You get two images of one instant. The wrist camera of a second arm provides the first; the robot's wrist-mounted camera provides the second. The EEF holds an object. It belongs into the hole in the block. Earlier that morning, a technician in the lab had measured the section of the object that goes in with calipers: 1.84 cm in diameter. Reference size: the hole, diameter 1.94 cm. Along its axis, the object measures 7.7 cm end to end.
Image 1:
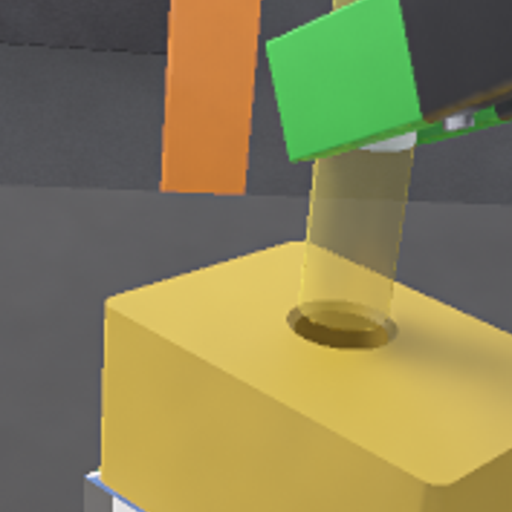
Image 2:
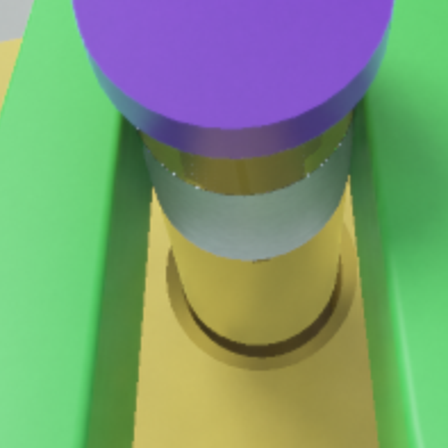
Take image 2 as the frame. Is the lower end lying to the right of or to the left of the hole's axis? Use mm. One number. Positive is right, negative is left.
0
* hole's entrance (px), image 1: [342, 324]
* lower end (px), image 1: [343, 313]
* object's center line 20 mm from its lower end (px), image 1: [355, 222]
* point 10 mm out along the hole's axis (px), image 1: [348, 279]
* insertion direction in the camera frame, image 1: [-0.14, 0.86, 0.48]
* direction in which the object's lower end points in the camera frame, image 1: [-0.14, 0.86, 0.49]
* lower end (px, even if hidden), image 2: [259, 264]
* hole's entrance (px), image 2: [261, 269]
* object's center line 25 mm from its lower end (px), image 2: [253, 200]
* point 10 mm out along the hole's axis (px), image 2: [260, 246]
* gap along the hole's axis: 3 mm
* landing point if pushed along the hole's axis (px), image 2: [259, 270]
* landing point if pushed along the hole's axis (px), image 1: [341, 324]

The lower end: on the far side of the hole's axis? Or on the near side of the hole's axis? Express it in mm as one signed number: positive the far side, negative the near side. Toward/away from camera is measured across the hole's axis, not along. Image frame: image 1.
0

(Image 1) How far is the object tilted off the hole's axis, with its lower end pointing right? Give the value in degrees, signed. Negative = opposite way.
0
